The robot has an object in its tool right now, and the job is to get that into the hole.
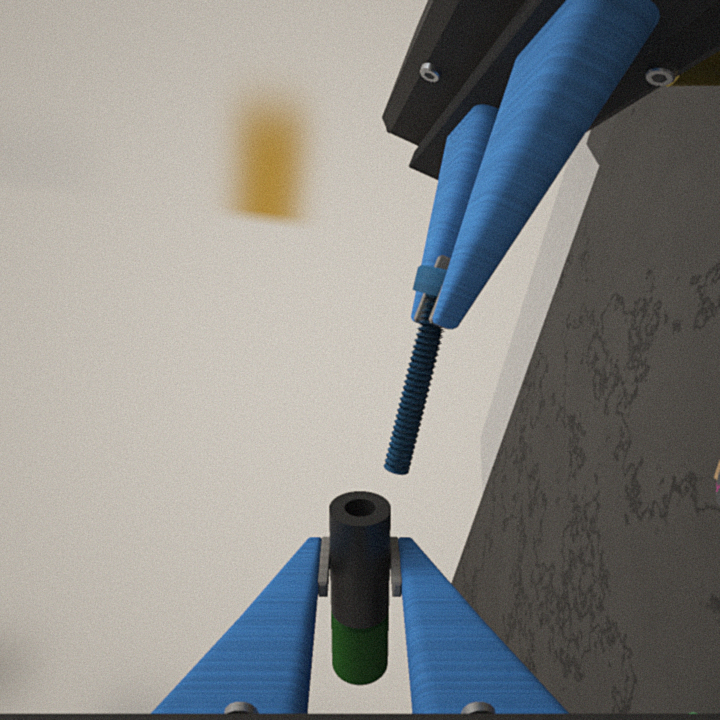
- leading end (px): (395, 469)
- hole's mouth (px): (359, 507)
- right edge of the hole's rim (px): (375, 507)
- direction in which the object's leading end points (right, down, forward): [-0.22, 0.96, 0.17]
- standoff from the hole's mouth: 12.2 mm
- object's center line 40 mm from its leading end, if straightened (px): (400, 288)
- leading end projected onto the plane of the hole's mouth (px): (394, 518)
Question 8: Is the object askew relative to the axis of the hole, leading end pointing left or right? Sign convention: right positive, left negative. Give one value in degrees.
-12
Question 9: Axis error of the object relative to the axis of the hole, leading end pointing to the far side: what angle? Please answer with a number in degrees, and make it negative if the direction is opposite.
-8
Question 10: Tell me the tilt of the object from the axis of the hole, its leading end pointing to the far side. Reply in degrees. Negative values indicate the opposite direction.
-8
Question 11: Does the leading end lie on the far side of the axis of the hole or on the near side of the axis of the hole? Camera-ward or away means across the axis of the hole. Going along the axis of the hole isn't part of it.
near side
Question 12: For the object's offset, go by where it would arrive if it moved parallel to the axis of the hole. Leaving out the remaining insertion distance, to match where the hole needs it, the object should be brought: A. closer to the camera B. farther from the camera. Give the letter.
B
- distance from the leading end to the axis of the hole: 9.0 mm
